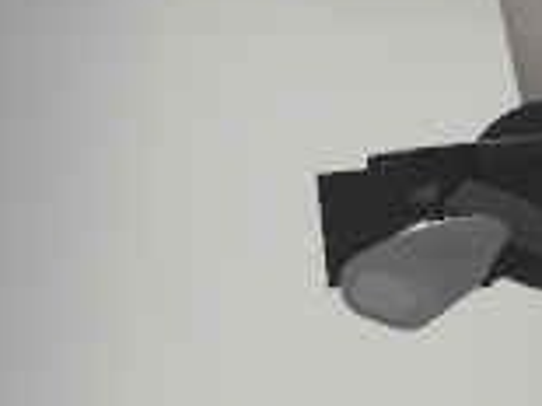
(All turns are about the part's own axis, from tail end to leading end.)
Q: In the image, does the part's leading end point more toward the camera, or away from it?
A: Toward
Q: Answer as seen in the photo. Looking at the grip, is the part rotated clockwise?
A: Yes
